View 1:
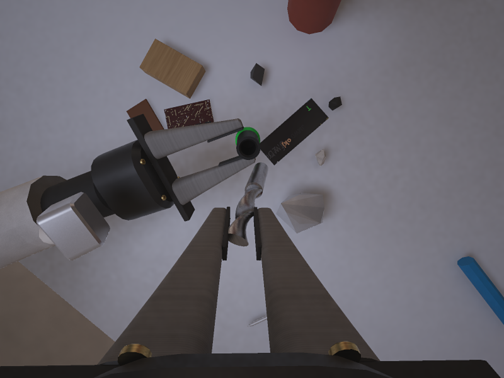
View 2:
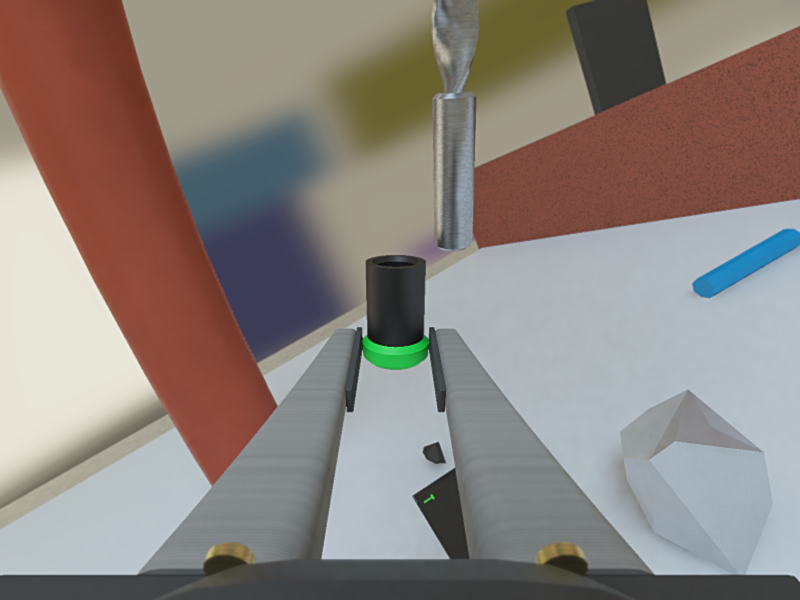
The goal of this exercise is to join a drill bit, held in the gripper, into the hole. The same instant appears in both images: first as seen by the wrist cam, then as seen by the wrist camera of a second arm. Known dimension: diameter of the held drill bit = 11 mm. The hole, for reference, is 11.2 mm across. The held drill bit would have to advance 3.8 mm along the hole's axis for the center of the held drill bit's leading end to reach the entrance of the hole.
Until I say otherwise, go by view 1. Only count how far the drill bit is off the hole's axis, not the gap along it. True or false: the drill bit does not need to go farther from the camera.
True
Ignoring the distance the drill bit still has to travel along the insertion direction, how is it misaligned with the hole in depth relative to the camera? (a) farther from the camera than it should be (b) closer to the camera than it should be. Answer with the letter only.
a
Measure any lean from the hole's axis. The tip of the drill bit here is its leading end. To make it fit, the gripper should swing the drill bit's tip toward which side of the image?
Left
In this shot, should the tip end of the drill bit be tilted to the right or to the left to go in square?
It should be tilted to the left.
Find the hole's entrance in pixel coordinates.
(248, 148)
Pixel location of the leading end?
(261, 168)
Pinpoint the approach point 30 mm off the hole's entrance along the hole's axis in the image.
(249, 160)
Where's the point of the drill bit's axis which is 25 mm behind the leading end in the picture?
(256, 181)
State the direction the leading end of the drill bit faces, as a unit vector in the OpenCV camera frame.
[0.16, -0.41, 0.90]
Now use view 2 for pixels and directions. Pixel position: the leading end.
(453, 246)
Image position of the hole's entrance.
(395, 261)
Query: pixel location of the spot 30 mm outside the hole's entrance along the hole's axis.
(395, 151)
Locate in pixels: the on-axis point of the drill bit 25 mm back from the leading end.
(453, 158)
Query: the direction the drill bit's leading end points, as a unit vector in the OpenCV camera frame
[0.06, 0.88, 0.48]
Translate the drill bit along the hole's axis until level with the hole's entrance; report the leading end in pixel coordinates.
(452, 258)
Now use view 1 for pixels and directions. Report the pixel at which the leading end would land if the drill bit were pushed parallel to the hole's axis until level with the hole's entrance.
(260, 167)
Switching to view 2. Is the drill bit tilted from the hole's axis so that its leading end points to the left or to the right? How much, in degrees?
Right, 2.8 deg
